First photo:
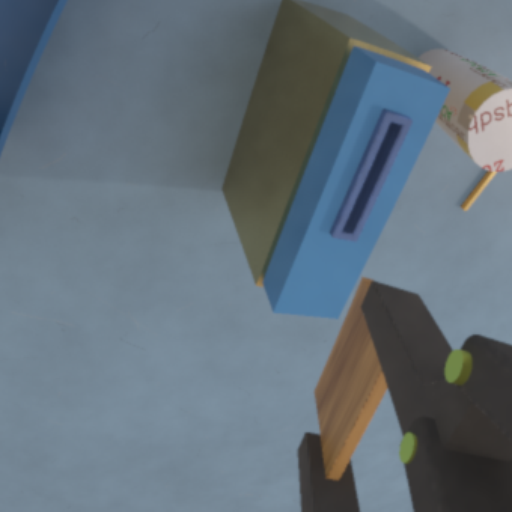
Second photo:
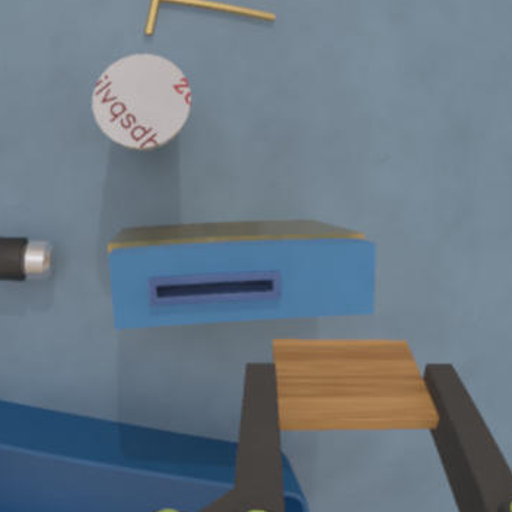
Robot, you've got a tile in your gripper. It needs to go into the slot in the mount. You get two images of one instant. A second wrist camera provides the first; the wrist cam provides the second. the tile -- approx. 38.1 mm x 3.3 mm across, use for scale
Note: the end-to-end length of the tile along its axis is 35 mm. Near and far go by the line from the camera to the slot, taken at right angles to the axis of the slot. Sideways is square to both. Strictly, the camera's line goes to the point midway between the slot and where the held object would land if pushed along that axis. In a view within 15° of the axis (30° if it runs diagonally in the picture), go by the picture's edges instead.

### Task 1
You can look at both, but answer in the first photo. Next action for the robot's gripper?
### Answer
Swing the tile's tail end 3 deg right and 17 deg to the far side, pivoting on its leading end. Shift the tile 30.2 mm right and 13.3 mm to the near side. Then push it straight in.
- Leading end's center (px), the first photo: [342, 338]
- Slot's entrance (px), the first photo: [371, 181]
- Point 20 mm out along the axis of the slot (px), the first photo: [399, 216]
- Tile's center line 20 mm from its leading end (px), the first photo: [353, 381]
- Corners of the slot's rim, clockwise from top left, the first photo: [391, 122], [403, 126], [353, 234], [342, 232]
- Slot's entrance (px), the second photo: [215, 288]
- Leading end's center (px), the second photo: [340, 344]
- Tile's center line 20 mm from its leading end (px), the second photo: [350, 386]
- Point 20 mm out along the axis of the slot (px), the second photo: [221, 301]
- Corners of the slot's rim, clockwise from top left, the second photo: [156, 286], [273, 280], [273, 291], [156, 298]
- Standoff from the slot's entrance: 36.2 mm
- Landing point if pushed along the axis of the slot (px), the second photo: [308, 313]
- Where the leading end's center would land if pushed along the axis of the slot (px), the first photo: [305, 259]
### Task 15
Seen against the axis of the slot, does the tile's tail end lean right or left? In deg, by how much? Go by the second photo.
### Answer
8 deg left
